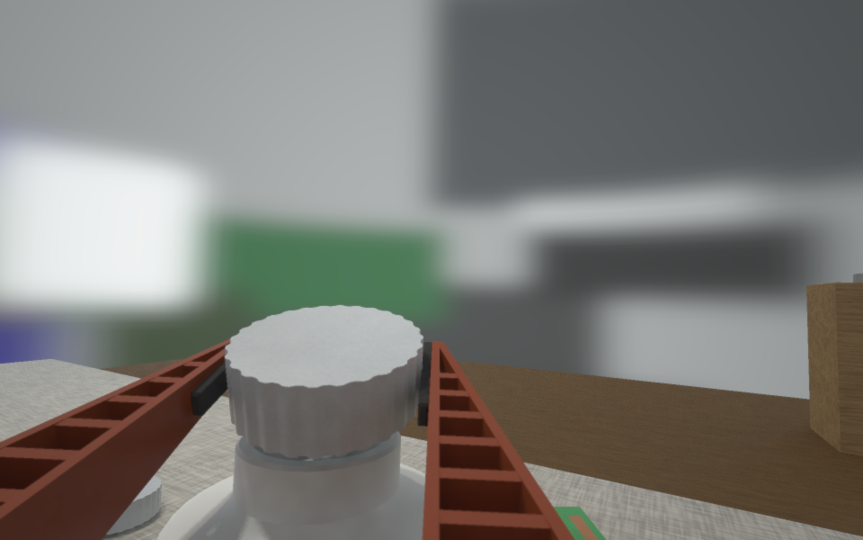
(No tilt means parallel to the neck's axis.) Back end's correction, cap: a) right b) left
a
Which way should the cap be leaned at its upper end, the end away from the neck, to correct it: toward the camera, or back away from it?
Back away from it
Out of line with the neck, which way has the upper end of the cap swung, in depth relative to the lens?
Toward the lens
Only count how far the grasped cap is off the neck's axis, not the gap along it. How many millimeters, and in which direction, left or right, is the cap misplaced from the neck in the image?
1.6 mm, right
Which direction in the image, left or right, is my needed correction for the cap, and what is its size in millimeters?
Left, 1.6 mm
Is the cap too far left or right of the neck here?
right
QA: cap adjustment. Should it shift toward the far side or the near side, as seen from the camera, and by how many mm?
Far side, 1.4 mm
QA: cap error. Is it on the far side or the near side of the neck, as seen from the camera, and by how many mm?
Near side, 1.4 mm
